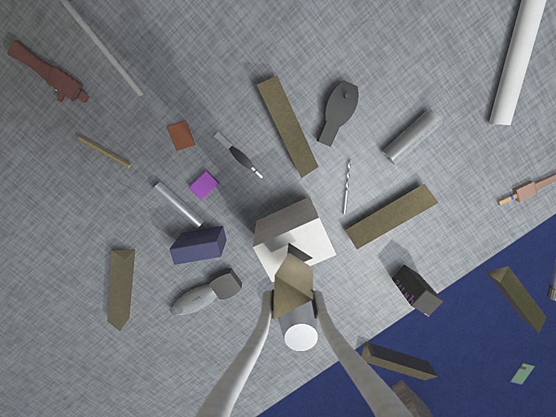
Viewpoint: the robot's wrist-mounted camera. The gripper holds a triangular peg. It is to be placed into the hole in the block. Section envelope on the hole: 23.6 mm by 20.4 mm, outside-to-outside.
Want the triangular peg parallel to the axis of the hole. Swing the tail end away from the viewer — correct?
yes
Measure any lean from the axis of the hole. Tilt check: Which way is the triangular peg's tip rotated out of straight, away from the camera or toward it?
The tip is rotated 20° away from the camera.
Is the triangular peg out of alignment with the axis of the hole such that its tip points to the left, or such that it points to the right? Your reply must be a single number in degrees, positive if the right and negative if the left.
5
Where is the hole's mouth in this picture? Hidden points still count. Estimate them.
[295, 257]
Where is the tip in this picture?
[296, 267]
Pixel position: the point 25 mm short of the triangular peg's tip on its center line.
[294, 273]
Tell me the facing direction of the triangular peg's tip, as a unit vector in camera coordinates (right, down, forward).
[0.12, 0.02, 0.99]
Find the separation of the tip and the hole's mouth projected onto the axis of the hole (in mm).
16 mm
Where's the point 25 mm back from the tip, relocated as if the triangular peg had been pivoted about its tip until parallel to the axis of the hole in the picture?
[299, 286]
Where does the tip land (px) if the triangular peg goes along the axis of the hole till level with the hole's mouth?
[294, 256]
